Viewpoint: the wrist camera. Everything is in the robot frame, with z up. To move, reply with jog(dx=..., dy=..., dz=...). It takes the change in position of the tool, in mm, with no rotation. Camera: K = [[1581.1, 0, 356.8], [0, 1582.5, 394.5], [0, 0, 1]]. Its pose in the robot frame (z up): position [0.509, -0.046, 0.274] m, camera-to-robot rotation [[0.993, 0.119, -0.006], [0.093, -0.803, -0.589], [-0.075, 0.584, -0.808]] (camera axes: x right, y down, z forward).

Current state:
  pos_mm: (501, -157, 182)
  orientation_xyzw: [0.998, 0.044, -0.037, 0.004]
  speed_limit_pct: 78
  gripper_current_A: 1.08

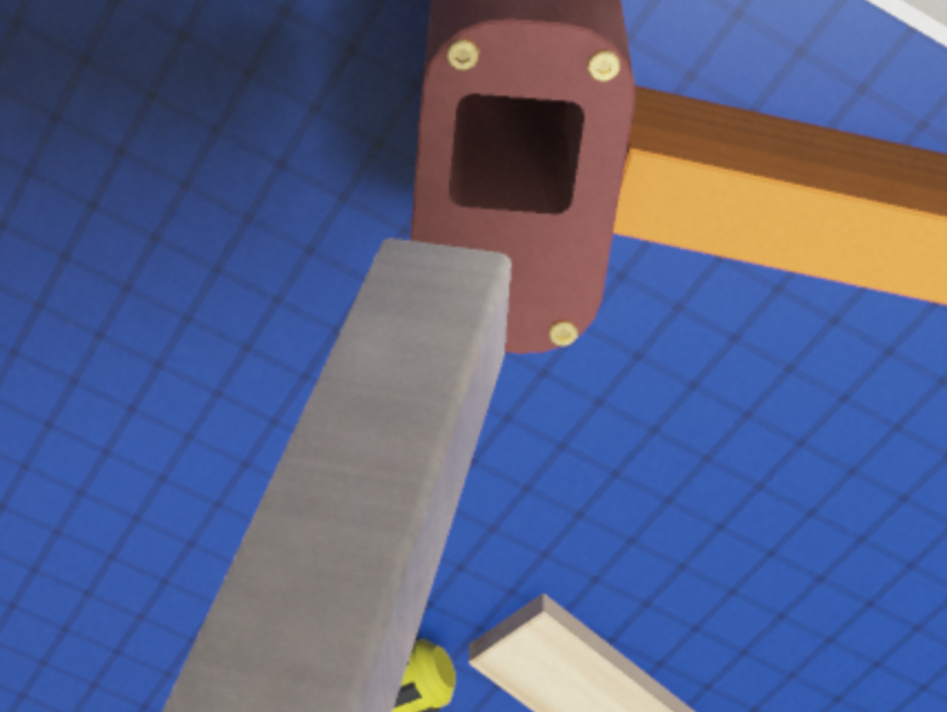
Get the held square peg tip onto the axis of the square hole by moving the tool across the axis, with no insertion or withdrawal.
jog(dx=10, dy=0, dz=0)
